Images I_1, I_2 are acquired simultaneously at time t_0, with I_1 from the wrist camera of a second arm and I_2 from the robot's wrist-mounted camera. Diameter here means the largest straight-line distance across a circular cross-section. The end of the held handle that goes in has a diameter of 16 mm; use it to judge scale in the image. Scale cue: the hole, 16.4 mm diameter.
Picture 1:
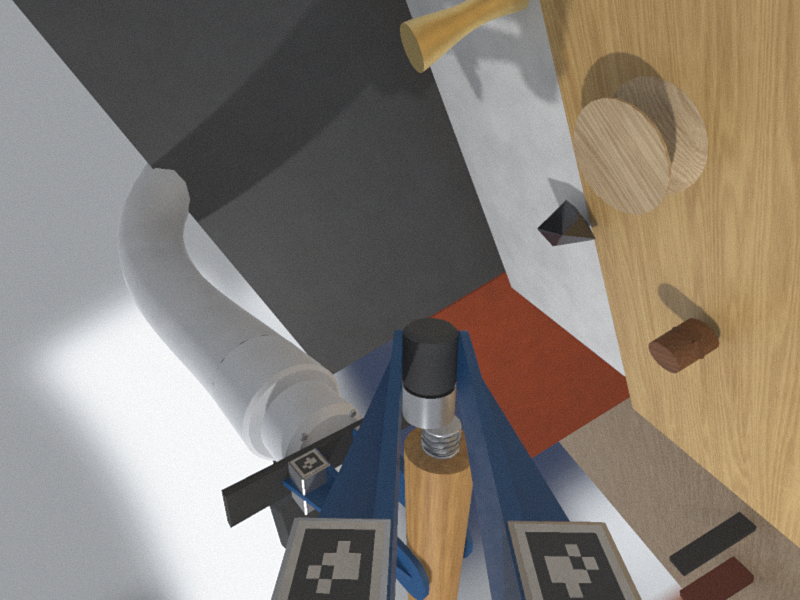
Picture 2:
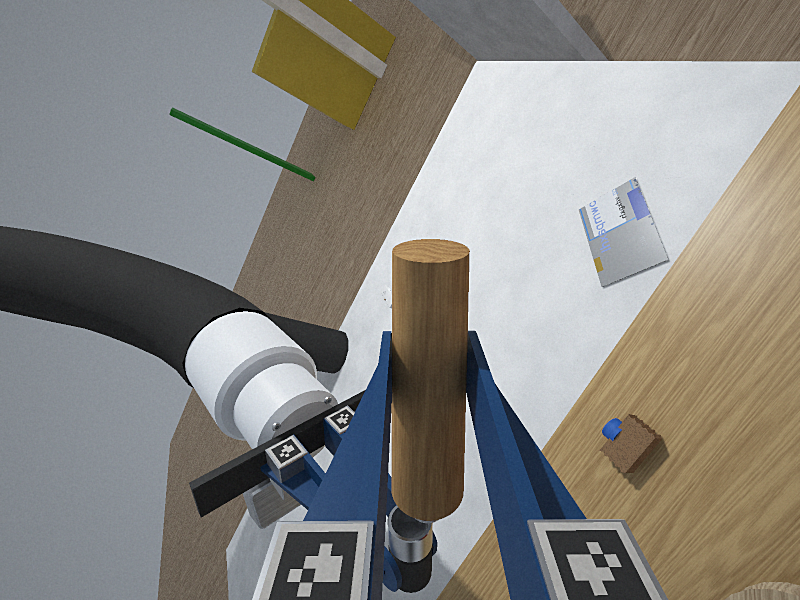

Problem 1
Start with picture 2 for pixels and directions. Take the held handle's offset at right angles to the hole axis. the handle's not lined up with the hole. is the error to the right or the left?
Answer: to the right
